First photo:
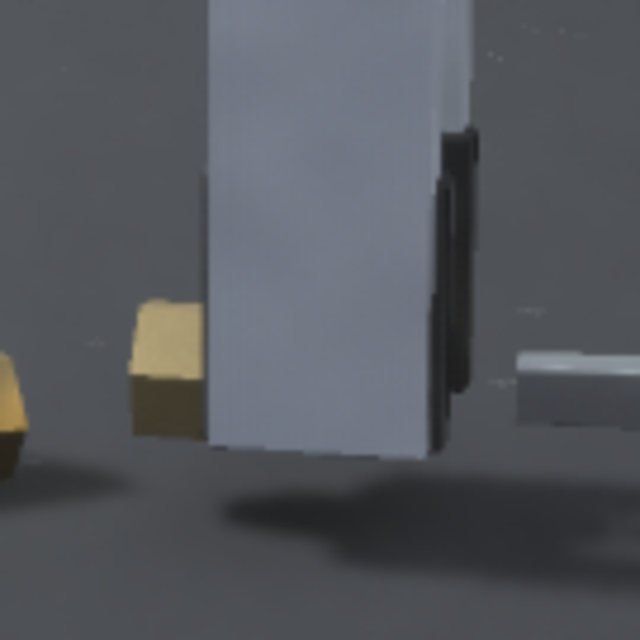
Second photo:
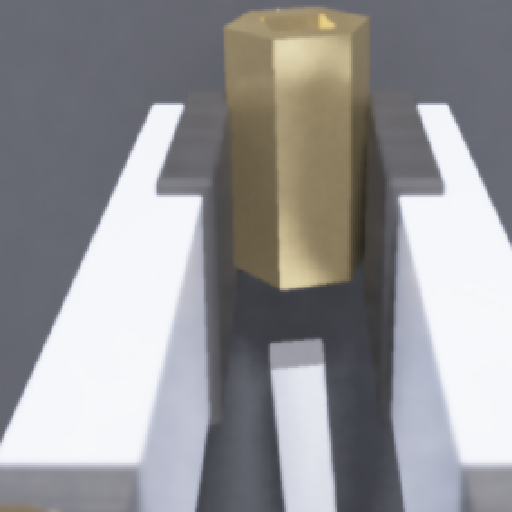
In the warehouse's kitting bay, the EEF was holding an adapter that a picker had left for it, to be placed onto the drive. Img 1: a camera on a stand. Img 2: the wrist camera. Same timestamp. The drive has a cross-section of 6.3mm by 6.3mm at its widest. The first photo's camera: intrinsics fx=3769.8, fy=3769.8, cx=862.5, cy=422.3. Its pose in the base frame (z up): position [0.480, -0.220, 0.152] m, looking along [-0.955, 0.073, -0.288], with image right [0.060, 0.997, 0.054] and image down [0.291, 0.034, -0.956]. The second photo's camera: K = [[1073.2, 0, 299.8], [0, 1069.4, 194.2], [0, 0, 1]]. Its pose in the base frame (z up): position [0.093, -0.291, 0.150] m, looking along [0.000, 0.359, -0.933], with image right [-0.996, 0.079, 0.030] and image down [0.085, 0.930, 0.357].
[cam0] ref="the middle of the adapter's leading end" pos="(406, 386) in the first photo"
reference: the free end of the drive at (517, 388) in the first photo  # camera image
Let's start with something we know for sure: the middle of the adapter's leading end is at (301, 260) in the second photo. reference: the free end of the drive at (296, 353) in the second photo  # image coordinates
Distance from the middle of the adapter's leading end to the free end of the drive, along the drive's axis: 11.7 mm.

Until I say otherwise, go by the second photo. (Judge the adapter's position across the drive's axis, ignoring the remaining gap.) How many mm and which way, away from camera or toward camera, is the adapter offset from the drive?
1 mm away from the camera.
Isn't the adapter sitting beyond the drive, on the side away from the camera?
Yes
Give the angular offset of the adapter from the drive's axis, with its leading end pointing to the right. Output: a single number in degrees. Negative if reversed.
-3.5
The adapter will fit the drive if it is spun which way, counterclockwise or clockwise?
clockwise
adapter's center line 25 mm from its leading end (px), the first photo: (171, 369)
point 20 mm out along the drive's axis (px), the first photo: (327, 381)
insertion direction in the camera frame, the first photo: [1.00, 0.03, 0.07]
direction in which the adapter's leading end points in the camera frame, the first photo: [1.00, 0.07, 0.02]
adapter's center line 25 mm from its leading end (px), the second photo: (298, 50)
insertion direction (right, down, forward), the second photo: [0.08, 0.93, 0.36]
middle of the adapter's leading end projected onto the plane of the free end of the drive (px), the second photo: (309, 349)
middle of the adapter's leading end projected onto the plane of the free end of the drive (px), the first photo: (517, 390)
